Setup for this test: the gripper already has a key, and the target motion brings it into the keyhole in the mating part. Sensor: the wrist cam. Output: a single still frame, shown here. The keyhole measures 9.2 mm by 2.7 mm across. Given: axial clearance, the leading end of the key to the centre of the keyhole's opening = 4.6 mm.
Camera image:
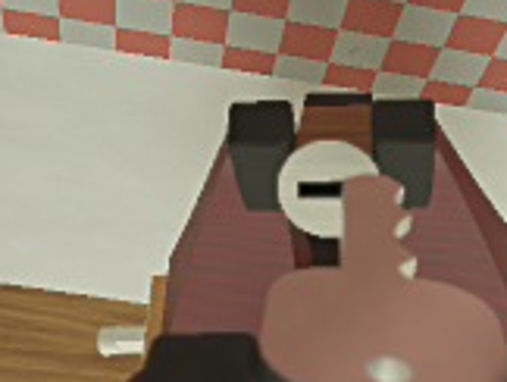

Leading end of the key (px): (375, 182)
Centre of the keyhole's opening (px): (330, 189)
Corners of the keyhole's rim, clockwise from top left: (297, 181), (362, 180), (362, 197), (298, 199)
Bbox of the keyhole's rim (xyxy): [297, 180, 362, 199]
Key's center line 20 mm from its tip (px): (378, 245)
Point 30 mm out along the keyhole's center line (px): (318, 289)
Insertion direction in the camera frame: [-0.02, -0.39, 0.92]
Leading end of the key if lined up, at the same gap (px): (328, 202)
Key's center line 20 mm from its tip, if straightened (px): (375, 245)
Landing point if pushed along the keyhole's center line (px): (375, 170)

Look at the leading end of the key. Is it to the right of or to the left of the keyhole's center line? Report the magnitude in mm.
6.2 mm right

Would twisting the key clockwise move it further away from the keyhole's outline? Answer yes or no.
Yes

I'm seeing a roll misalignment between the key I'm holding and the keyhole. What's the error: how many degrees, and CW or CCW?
10° CW

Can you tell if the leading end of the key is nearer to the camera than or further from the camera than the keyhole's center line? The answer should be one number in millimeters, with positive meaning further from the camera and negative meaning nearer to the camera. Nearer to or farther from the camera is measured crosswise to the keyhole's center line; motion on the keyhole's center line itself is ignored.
-3.3

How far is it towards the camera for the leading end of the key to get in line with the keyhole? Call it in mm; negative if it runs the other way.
-3.3

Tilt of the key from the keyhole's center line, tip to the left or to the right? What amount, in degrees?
1° left
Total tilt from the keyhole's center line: 1°
